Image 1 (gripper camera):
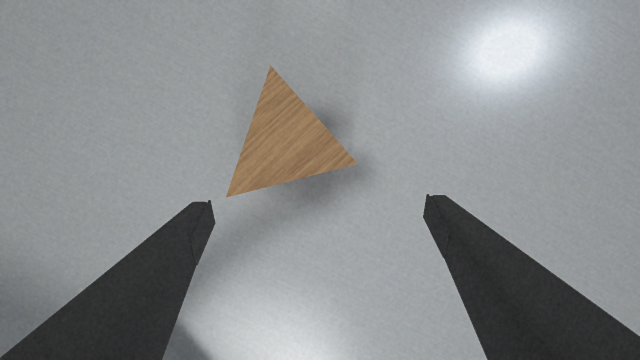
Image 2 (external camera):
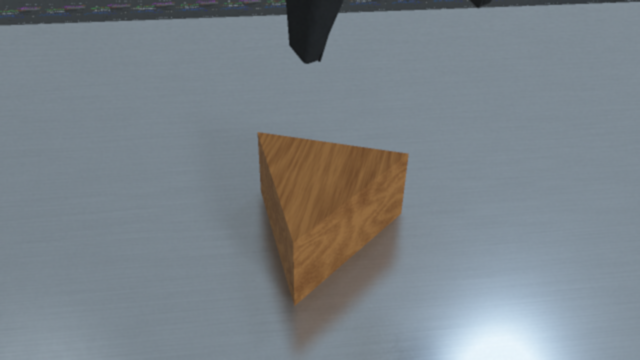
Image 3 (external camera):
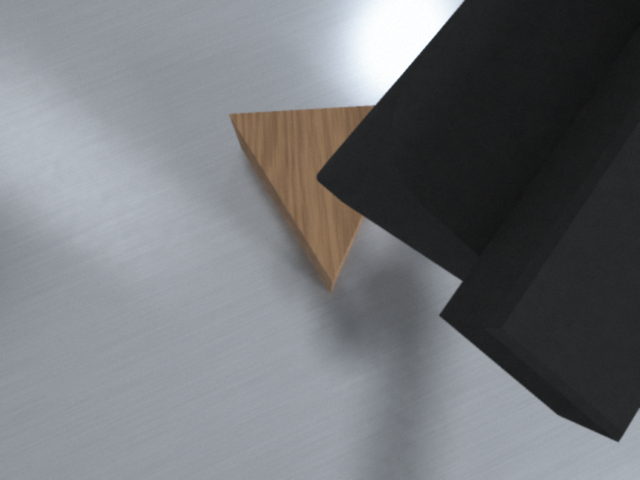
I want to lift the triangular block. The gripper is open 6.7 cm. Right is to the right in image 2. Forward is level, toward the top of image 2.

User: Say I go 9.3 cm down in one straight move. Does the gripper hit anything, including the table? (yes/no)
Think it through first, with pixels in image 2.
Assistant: Path of the gripper's tip: (397, 24) to (376, 237)
Height above the table: 9.5 cm to 0.2 cm
After 6.2 cm, a finger hits the triangular block at (316, 220).
Answer: yes
